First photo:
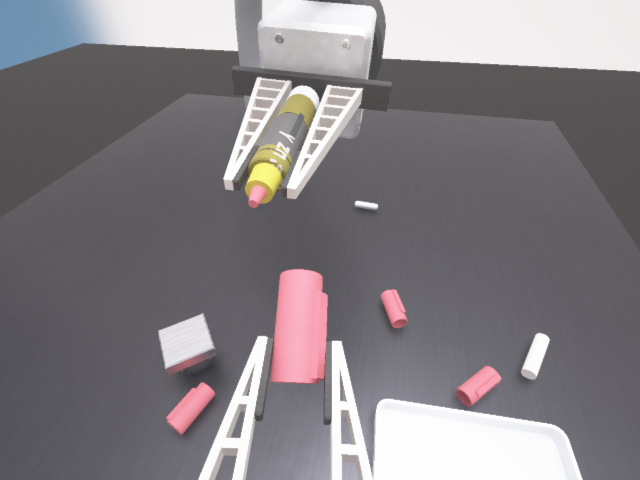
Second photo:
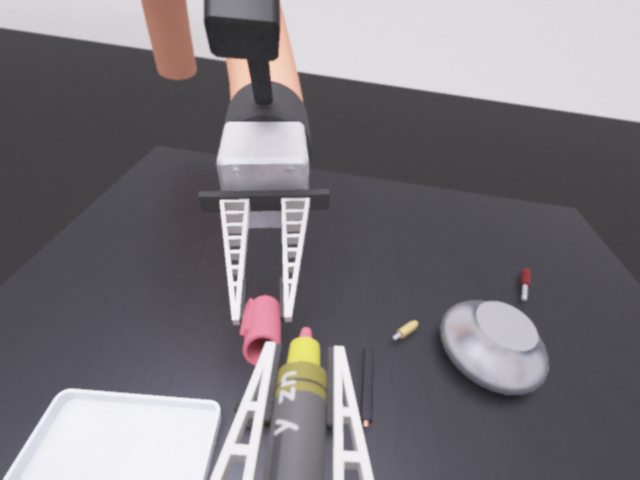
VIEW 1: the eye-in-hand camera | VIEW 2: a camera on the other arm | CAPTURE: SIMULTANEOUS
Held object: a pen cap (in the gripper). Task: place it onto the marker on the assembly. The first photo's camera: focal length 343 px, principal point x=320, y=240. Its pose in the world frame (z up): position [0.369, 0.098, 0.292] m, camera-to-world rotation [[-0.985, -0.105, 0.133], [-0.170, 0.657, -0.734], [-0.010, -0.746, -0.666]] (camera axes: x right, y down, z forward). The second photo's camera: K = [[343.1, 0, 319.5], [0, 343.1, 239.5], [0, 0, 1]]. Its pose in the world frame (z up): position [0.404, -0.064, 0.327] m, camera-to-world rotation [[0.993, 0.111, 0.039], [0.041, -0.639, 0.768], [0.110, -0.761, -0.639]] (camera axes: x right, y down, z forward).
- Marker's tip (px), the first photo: x=253, y=203
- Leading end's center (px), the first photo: x=301, y=276
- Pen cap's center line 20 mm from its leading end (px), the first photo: x=297, y=331
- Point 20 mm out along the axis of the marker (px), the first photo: x=232, y=245
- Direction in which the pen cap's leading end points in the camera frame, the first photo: [0.04, -0.91, 0.41]
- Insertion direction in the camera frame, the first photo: [0.17, -0.69, 0.71]
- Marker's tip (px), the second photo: x=306, y=330
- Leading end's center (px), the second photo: x=262, y=350
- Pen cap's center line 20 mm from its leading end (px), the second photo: x=263, y=325
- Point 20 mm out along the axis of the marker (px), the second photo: x=309, y=289
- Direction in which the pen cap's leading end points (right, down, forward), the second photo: [0.12, 0.28, -0.95]
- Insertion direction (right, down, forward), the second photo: [-0.04, 0.61, -0.79]
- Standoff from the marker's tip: 7.5 mm
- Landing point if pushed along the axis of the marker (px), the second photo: x=258, y=366
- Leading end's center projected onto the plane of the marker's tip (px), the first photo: x=305, y=261

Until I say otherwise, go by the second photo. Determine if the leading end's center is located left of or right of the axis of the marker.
Left

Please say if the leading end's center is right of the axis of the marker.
No

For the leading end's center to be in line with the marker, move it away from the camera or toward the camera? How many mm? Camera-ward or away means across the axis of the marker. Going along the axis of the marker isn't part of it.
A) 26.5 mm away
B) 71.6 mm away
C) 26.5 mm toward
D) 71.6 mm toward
C

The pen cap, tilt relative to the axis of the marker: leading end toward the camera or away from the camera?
Toward

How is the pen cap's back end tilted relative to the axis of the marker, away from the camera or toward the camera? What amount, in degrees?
22° away

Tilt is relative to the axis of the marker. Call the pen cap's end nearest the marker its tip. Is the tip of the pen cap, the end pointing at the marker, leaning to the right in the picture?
Yes

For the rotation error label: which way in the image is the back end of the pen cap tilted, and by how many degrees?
Left, 5°

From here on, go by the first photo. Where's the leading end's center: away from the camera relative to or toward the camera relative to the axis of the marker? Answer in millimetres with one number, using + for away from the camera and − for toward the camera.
18.6
